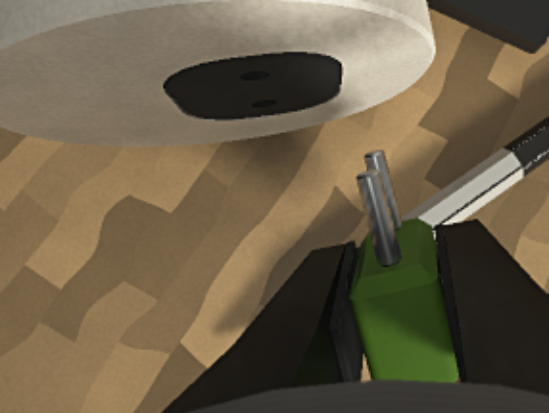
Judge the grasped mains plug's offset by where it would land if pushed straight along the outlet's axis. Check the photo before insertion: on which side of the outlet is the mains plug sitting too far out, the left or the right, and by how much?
The right, 18.9 mm

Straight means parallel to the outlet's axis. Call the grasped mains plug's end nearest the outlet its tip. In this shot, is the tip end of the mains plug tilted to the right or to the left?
It's tilted to the left.

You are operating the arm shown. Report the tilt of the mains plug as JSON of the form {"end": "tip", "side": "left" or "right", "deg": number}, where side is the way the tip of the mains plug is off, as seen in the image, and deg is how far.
{"end": "tip", "side": "left", "deg": 6.3}

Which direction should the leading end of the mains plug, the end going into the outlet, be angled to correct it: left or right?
right

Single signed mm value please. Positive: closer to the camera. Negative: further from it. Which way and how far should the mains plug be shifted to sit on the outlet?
-3.3

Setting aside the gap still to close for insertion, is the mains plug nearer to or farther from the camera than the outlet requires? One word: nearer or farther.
nearer

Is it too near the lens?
Yes

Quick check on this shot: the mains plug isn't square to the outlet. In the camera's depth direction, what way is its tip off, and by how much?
Toward the camera, 19.0°

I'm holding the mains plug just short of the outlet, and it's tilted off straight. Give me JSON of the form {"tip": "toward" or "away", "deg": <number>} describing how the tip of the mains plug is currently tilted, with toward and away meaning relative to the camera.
{"tip": "toward", "deg": 19.0}

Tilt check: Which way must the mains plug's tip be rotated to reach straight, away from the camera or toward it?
The tip must be rotated 19.0° away from the camera.
